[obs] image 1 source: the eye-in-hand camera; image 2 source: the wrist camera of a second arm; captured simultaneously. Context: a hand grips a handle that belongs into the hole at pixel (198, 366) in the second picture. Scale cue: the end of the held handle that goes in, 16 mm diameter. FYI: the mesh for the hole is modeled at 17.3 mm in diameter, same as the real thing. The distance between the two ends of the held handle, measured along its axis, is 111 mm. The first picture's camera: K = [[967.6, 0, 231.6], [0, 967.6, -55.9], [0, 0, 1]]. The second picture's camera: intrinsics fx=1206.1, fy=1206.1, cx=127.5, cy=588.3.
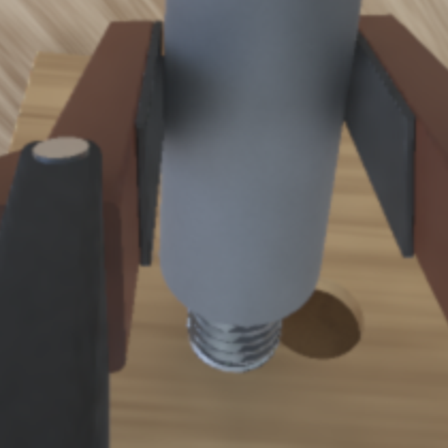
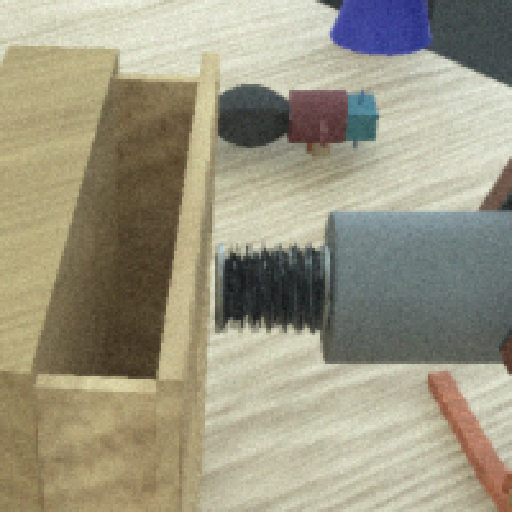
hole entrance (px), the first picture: [315, 315]
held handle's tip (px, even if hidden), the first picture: [233, 332]
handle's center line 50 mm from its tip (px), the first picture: [253, 109]
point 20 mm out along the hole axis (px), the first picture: [334, 236]
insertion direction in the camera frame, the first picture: [-0.11, 0.85, 0.52]
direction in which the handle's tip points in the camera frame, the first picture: [-0.05, 0.84, 0.54]
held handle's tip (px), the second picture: [215, 289]
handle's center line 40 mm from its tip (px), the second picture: [448, 288]
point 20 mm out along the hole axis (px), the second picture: [317, 372]
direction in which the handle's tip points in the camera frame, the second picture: [-1.00, -0.01, 0.05]
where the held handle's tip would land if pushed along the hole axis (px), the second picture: [203, 288]
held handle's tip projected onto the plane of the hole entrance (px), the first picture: [232, 340]

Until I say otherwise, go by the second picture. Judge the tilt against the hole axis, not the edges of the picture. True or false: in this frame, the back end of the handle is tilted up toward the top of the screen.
True

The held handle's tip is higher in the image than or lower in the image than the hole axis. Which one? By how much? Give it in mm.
higher, 13 mm

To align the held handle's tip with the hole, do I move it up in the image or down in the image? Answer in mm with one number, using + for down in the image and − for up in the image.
13

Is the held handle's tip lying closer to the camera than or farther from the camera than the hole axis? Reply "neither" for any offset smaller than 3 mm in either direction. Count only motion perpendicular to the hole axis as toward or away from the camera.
farther

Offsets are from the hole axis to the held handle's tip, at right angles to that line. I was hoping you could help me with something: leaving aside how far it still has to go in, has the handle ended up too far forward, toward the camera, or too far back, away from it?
back

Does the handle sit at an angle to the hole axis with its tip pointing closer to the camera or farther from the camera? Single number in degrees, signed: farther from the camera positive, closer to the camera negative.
-2

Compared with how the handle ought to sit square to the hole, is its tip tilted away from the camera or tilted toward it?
Toward it
